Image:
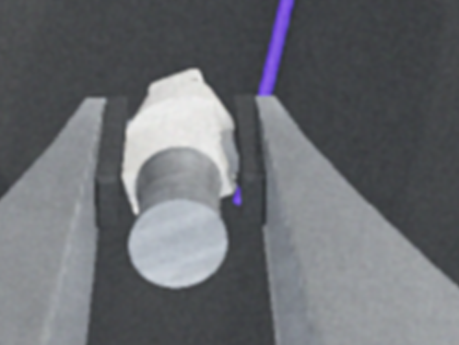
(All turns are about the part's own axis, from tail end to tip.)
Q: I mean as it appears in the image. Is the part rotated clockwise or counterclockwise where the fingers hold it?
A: Counterclockwise

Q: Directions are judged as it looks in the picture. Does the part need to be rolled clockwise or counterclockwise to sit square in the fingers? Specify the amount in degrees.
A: 20 deg clockwise

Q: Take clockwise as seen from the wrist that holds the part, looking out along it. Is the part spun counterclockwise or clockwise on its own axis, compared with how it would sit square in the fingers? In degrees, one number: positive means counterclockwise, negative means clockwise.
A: 20

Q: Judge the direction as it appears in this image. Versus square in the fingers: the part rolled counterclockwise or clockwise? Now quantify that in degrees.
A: 20 deg counterclockwise
